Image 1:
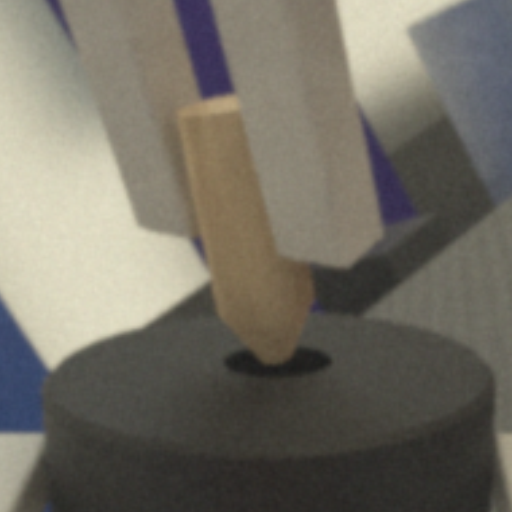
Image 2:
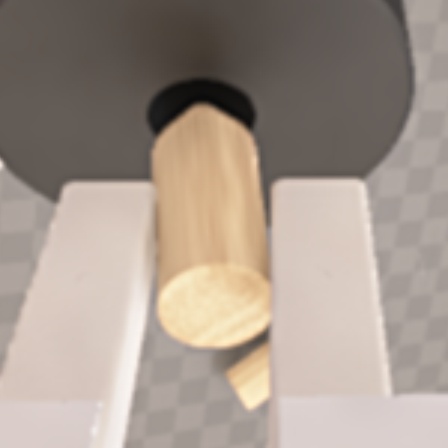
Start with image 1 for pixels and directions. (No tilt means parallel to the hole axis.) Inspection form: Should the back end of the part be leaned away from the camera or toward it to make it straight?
The back end should be leaned 4.6° away from the camera.

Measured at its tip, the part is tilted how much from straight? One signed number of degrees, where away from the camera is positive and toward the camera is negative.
+4.6°

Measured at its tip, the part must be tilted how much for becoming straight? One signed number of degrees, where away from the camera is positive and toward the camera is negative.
-4.6°

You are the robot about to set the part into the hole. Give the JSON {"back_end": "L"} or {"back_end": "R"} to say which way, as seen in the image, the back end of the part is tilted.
{"back_end": "L"}
